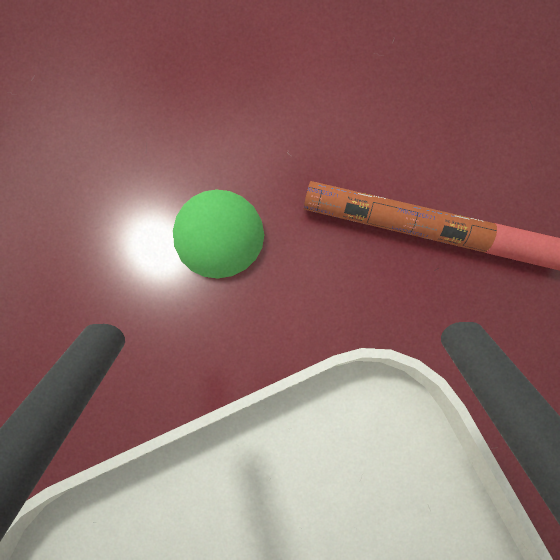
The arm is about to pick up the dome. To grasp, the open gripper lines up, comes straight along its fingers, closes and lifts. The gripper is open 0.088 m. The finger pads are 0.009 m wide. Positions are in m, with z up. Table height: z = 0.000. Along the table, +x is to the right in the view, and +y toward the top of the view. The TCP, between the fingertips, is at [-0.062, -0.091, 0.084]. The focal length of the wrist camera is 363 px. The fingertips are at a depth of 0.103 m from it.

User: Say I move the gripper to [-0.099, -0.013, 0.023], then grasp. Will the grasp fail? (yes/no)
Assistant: yes

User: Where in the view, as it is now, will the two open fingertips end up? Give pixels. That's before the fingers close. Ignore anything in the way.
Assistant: [124, 202] and [295, 200]

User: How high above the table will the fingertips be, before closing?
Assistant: 0.023 m
